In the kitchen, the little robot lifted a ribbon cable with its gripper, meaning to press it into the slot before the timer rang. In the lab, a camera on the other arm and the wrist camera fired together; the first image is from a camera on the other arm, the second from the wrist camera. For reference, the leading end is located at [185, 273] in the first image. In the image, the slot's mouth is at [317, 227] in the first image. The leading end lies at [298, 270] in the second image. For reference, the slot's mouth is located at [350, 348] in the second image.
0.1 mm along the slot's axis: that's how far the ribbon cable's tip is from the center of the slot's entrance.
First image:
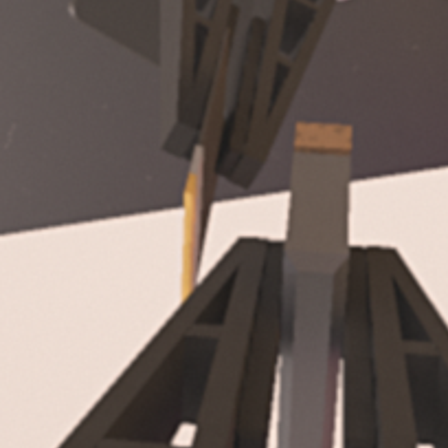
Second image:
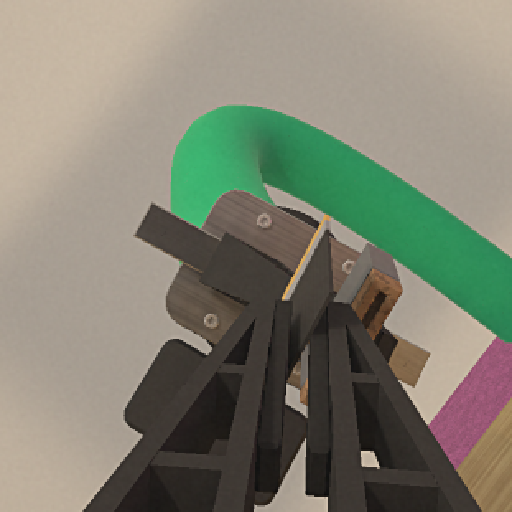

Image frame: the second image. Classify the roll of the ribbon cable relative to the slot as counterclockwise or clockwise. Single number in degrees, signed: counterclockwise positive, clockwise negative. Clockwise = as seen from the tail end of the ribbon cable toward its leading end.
2
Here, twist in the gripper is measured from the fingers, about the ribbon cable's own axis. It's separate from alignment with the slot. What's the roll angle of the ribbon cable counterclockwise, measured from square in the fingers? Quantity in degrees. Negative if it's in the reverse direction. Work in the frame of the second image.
-24
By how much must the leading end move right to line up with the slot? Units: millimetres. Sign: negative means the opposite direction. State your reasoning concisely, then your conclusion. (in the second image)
Leading end at [298, 270], slot at [350, 348]
Gap along the axis ≈ 0.1 mm
Pushed straight in, it lands at [298, 270]
Its miss has a component of 49.8 px left
Scale that way ≈ 5.31 px/mm
Offset = 49.8 / 5.31 = 9.4 mm
So: 9.4
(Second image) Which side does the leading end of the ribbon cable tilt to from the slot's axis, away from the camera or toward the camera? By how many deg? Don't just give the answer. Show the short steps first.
If it were straight, the ribbon cable would be seen about 18° from end-on
It's seen about 18° from end-on
Its tail end leans 18 - 18 = 0°
So: 0°
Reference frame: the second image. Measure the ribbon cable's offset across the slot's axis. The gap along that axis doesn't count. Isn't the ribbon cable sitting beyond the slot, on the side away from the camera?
No
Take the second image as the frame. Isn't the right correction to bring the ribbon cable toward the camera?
No
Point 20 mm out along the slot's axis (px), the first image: [323, 134]
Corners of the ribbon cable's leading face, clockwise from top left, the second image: [325, 214], [329, 216], [272, 325], [268, 323]
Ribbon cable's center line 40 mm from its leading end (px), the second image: [292, 360]
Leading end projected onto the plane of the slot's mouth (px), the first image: [185, 273]
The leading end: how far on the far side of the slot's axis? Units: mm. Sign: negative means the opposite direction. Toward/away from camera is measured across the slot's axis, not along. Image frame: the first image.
10.0
